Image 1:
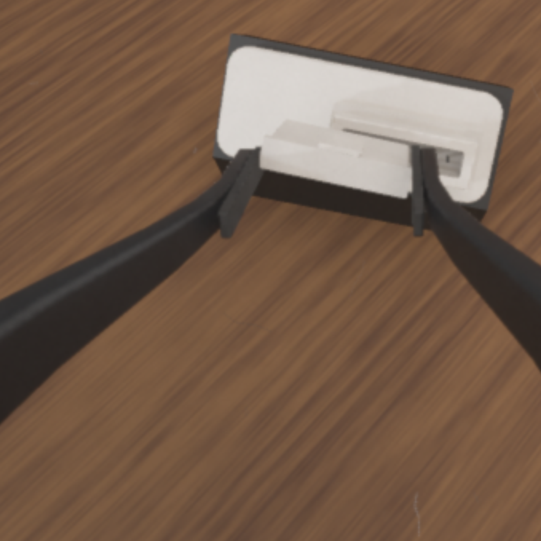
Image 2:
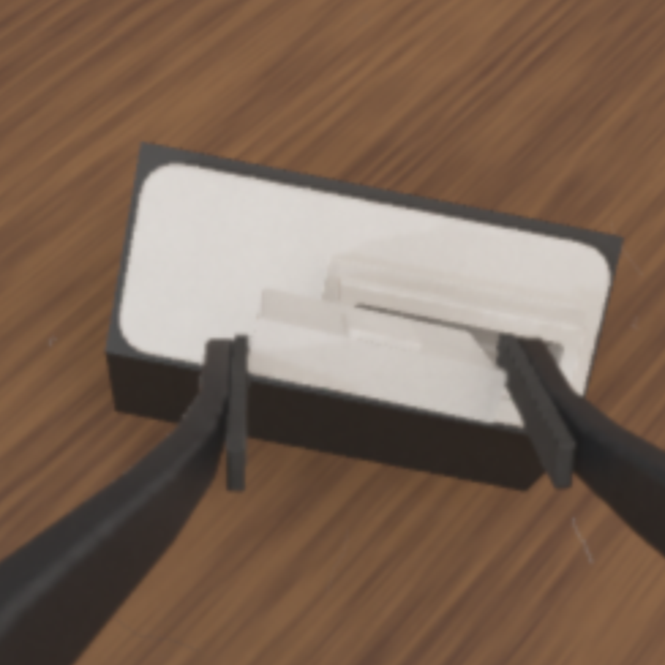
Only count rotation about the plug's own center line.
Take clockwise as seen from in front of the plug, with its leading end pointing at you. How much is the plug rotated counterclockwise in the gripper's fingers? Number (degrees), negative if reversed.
13.0
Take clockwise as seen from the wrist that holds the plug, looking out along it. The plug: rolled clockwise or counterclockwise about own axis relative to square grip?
clockwise
